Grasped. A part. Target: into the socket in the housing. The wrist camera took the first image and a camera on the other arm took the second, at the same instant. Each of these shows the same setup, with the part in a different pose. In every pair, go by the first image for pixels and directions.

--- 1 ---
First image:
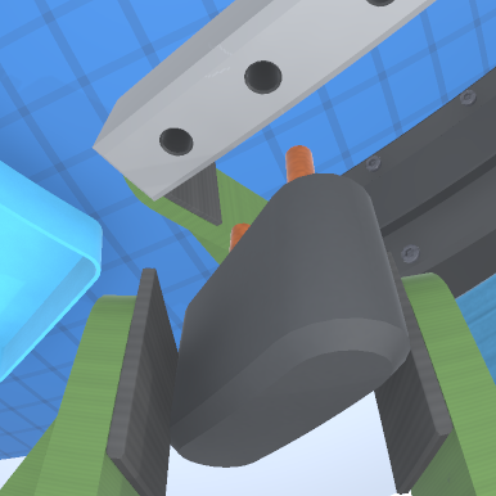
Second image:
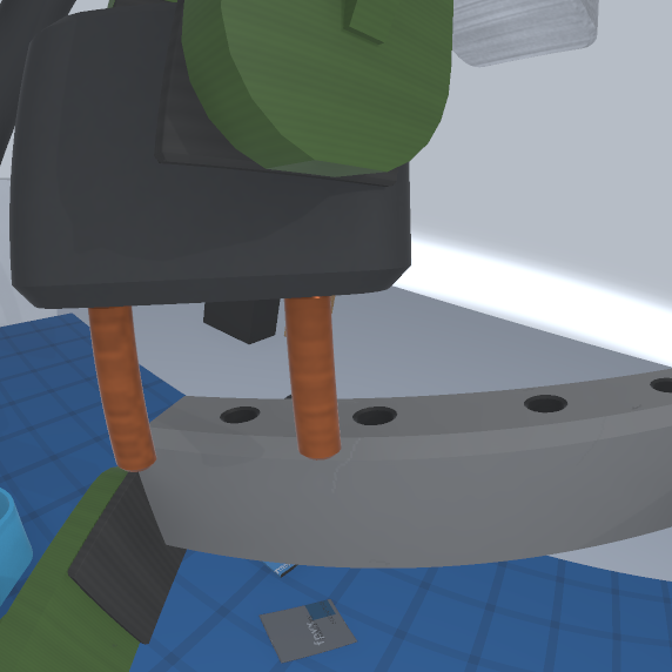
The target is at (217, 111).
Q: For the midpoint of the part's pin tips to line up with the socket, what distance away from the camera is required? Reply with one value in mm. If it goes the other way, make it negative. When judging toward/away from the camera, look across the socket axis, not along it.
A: -14.6

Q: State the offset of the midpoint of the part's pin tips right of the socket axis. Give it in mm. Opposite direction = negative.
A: +9.4

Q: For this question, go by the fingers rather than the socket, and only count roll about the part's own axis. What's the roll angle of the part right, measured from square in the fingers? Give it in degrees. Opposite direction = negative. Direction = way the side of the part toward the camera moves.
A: +31.7
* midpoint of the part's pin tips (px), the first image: (269, 195)

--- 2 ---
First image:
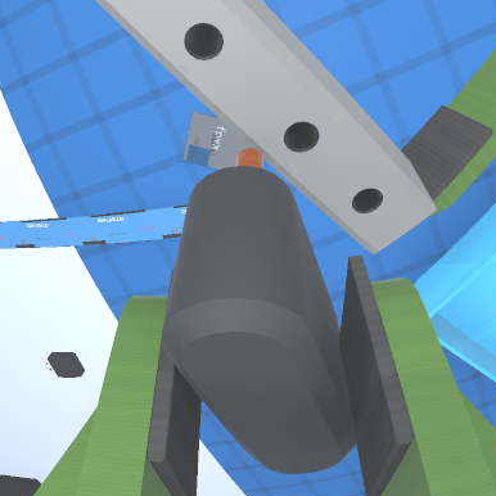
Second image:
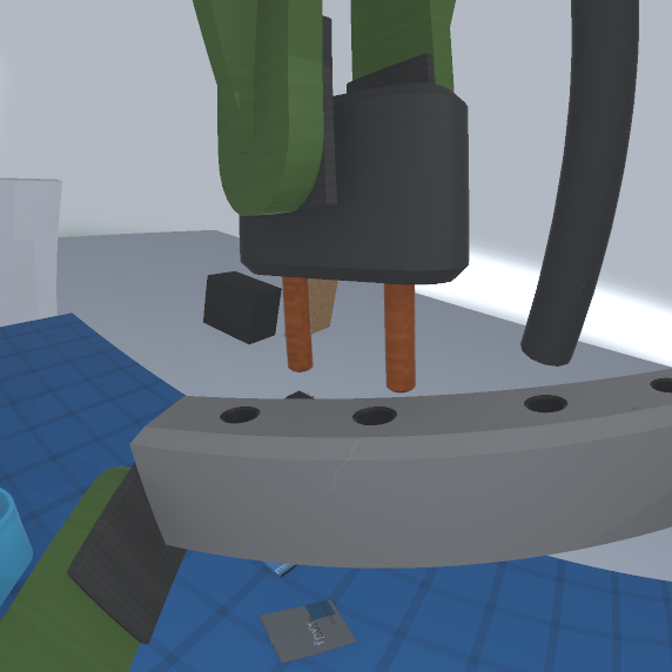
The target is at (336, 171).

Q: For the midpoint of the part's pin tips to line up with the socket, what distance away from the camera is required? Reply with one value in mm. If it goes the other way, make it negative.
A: -2.9

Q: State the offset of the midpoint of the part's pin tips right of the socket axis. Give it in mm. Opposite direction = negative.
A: -12.7

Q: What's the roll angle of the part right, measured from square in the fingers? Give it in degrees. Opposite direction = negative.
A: -15.2
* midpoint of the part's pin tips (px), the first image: (267, 202)

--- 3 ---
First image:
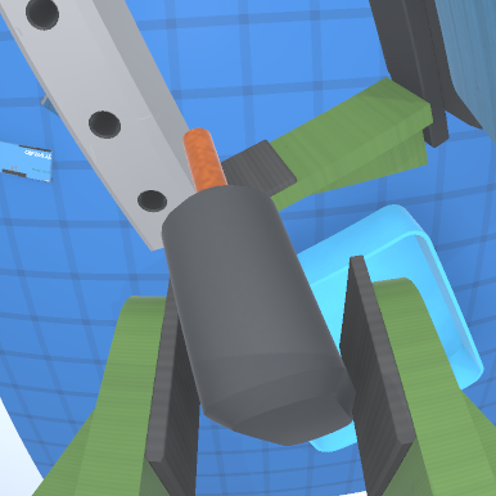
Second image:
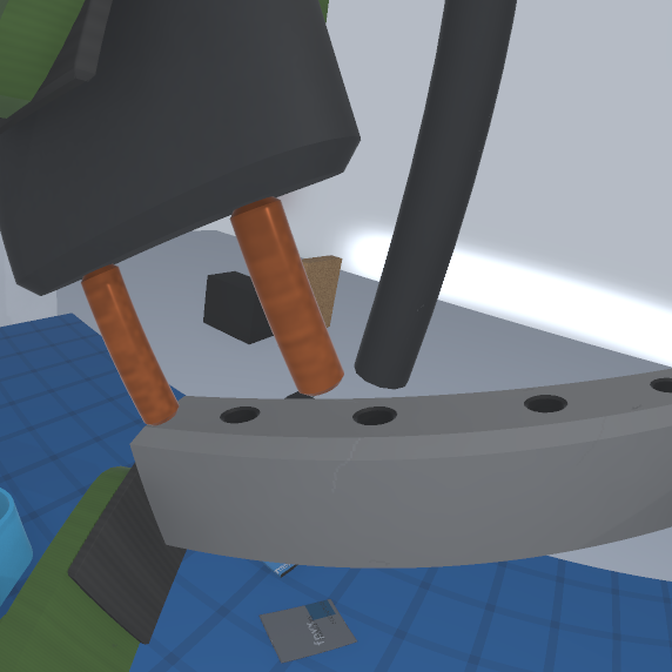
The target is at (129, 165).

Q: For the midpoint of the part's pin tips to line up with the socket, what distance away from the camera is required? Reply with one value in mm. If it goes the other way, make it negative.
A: +6.5

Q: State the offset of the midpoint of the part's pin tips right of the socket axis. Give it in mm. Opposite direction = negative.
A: +15.0

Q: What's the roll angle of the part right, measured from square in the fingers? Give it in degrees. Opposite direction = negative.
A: -12.7
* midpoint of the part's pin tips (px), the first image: (215, 173)

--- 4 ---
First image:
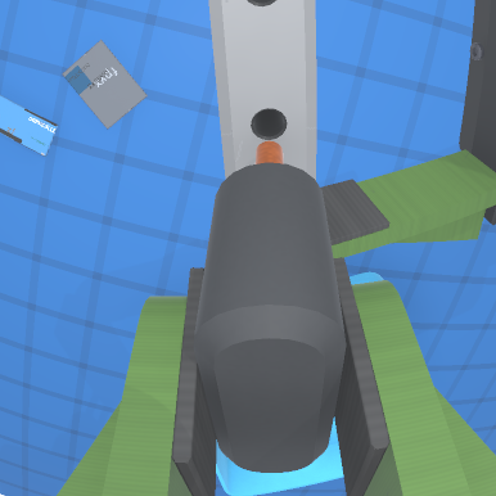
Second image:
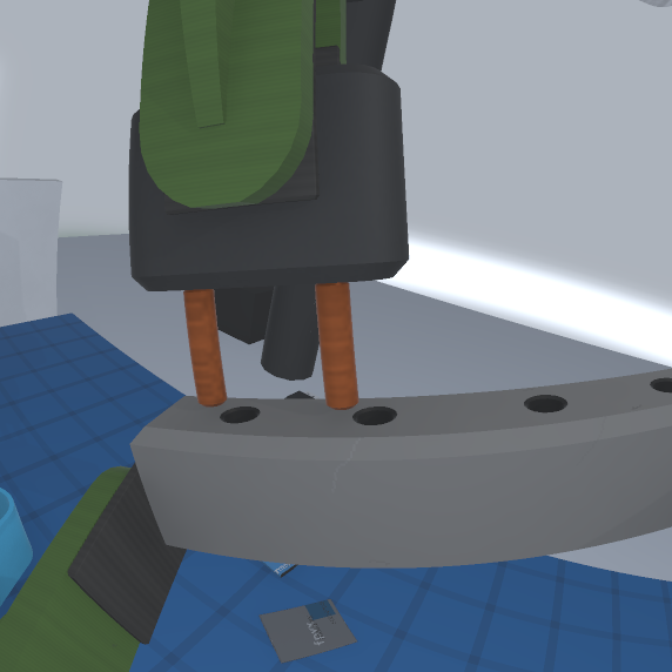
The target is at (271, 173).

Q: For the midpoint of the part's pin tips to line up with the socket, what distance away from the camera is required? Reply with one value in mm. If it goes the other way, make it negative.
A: -4.1

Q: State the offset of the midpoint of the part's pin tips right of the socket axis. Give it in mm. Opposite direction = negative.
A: -0.4

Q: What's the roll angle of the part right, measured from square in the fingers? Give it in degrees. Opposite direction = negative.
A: 0.0
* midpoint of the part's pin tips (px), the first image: (271, 197)
